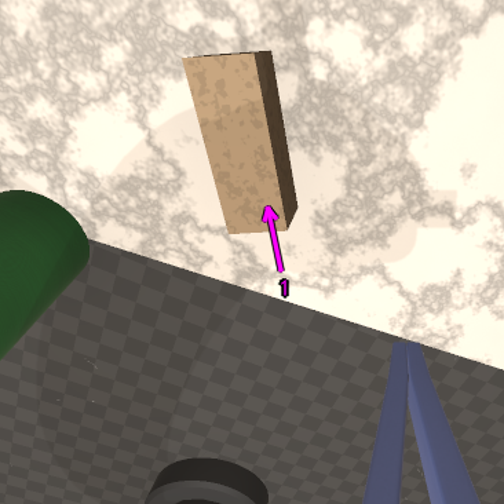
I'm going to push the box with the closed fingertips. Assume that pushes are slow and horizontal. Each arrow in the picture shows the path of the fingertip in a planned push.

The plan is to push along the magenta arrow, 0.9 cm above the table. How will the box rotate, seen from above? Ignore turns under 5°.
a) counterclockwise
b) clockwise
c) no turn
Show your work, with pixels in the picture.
The push goes from [280, 270] to [268, 208].
In the picture, it goes mostly up.
The center of mass is at [249, 145]. Projected to the push's height, it's at [252, 142].
The push's line passes through the center of mass.
Pushing up, through the center of mass, slides it with almost no turn.
Answer: c
